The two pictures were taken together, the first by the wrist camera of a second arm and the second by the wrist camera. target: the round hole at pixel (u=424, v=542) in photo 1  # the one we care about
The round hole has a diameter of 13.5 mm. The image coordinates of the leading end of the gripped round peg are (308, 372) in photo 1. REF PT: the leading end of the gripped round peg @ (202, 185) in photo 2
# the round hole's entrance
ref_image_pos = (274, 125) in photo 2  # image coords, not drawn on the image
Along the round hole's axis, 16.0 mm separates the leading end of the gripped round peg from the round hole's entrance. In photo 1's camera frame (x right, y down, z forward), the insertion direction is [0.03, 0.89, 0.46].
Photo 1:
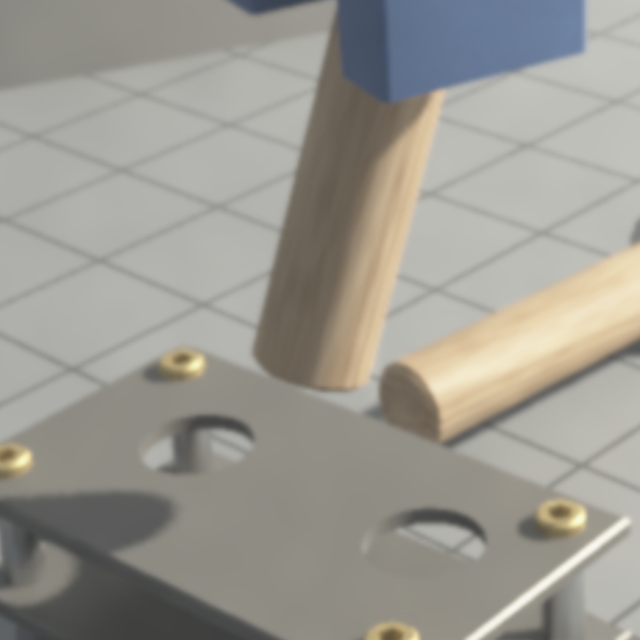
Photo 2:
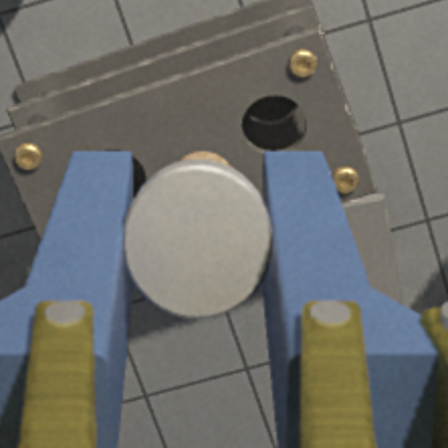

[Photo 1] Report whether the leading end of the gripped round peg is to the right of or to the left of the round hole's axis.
left

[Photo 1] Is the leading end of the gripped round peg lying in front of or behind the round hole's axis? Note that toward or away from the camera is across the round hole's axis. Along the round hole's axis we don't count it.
behind

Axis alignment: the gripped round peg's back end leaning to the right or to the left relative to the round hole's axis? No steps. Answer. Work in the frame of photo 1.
right

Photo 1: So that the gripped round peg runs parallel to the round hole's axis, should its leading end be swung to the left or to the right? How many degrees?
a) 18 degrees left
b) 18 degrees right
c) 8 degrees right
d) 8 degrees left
b

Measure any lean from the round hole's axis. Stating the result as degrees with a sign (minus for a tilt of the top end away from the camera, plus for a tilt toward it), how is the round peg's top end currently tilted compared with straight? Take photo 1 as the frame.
-10°

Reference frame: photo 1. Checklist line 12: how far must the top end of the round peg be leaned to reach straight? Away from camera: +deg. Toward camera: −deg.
-10°

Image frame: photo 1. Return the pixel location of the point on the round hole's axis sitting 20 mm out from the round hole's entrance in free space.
(412, 382)

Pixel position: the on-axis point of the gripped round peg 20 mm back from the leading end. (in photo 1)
(352, 199)

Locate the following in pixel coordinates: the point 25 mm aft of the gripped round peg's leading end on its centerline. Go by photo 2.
(201, 202)

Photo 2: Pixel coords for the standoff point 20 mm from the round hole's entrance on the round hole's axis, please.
(281, 170)

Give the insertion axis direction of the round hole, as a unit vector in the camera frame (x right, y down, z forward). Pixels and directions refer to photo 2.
[0.00, -0.29, 0.96]

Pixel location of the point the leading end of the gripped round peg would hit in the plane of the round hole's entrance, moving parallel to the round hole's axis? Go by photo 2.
(202, 148)

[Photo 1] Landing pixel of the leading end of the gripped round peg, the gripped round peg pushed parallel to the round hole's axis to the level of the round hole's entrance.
(320, 496)
